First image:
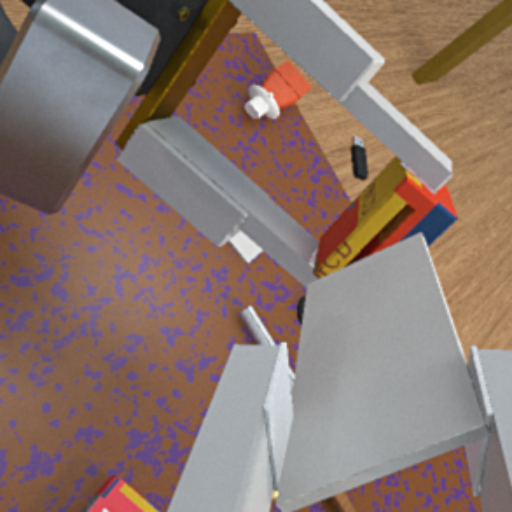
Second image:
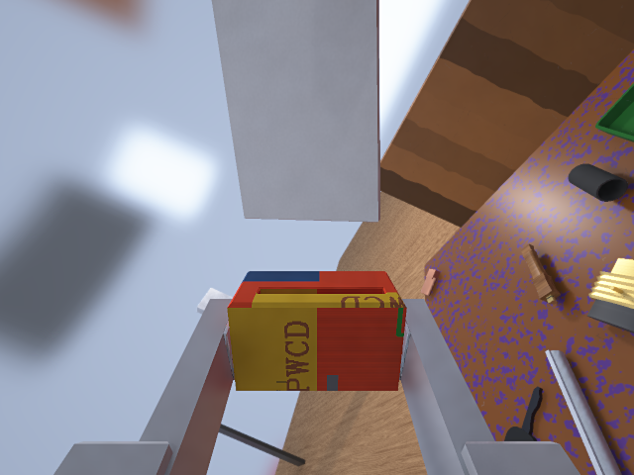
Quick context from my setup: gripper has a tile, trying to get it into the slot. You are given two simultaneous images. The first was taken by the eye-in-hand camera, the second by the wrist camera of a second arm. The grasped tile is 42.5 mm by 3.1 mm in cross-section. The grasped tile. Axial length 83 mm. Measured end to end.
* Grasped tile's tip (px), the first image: (365, 262)
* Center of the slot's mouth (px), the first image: (372, 245)
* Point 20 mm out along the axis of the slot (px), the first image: (372, 271)
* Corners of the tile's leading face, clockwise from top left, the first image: (307, 283), (420, 231), (424, 239), (312, 290)
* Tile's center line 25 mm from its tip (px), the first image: (368, 301)
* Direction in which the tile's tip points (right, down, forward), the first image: [-0.04, -0.40, 0.92]
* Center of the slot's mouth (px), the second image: (321, 290)
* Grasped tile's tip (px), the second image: (306, 219)
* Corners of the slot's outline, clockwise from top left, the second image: (260, 287), (382, 287), (385, 293), (257, 293)
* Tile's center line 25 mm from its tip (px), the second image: (299, 128)
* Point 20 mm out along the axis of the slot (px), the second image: (321, 235)
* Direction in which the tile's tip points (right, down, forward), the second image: [0.07, 0.95, 0.29]
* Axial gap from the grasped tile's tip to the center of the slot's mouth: 27.1 mm
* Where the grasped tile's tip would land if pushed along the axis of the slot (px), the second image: (307, 300)
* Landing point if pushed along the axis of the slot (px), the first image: (366, 226)

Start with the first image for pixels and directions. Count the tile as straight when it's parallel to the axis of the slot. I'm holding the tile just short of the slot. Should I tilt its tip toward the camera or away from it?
Toward the camera.

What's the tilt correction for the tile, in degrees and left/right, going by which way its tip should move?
3° right

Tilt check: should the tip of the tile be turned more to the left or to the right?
right

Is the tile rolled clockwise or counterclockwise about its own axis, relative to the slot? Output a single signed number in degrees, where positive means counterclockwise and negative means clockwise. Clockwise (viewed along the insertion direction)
-23

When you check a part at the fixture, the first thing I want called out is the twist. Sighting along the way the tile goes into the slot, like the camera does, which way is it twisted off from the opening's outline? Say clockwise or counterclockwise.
clockwise

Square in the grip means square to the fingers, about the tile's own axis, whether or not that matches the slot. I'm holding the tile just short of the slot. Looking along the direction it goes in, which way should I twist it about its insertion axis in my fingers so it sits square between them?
Clockwise

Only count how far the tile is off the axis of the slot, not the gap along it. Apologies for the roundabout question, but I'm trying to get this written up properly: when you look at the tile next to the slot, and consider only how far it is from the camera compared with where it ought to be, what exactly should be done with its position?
Move it farther from the camera

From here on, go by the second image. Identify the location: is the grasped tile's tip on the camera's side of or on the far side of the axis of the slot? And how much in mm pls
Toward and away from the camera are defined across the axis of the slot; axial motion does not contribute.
7.1 mm to the camera's side

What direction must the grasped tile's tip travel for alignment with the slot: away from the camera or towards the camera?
Away
